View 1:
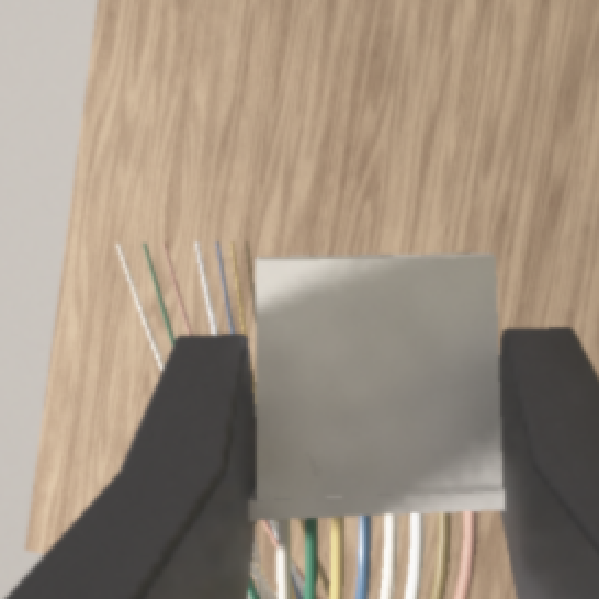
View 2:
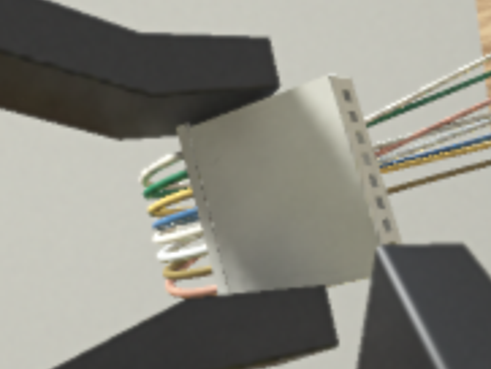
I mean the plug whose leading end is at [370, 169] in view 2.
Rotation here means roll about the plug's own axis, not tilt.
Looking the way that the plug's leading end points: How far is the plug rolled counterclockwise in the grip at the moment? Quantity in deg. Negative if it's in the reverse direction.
-7
